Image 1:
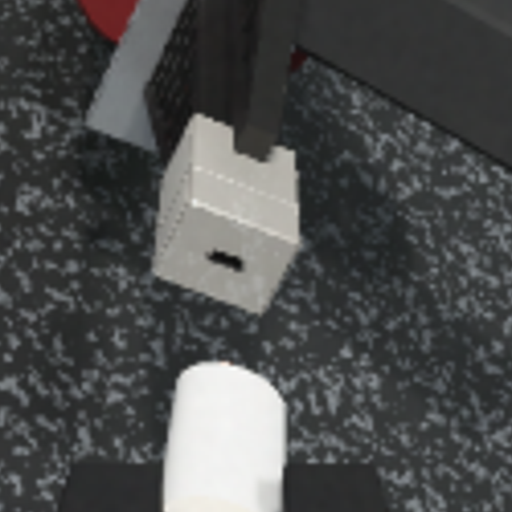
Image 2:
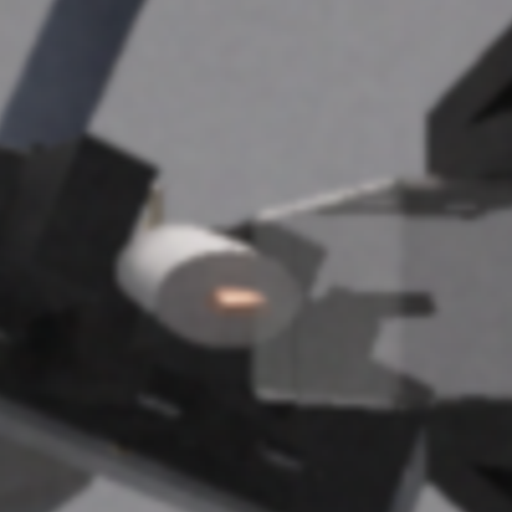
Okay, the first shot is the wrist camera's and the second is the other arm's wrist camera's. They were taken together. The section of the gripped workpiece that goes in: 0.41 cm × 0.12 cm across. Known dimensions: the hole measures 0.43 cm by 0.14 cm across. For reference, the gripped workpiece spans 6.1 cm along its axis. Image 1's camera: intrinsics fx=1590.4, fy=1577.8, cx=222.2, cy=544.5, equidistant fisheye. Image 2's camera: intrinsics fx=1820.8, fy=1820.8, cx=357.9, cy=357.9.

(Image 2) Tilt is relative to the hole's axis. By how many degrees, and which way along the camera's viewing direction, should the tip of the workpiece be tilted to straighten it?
6° away from the camera

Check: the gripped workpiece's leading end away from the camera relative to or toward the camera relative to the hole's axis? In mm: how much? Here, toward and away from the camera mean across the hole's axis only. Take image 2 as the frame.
0.8 mm toward

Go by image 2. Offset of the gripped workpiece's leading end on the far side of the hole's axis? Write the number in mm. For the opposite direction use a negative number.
-0.8

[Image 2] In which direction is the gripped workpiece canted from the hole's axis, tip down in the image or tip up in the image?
Down

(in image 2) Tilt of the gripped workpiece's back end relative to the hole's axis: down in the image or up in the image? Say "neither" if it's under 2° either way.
Up
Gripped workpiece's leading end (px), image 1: [233, 370]
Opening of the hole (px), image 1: [226, 260]
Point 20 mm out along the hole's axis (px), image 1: [224, 355]
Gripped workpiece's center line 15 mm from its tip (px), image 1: [227, 437]
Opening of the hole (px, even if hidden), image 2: [361, 306]
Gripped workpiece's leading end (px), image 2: [247, 308]
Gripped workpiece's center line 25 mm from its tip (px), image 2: [193, 277]
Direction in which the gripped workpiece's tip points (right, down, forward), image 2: [0.25, 0.13, -0.96]
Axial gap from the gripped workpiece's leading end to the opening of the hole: 22.9 mm
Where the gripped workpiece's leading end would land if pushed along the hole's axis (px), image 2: [349, 298]
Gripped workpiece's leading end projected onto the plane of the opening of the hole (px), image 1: [234, 259]

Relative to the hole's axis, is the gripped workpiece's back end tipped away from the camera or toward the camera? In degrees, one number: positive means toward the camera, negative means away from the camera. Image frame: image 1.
9

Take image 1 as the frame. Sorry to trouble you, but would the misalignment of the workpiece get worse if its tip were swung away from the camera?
Yes
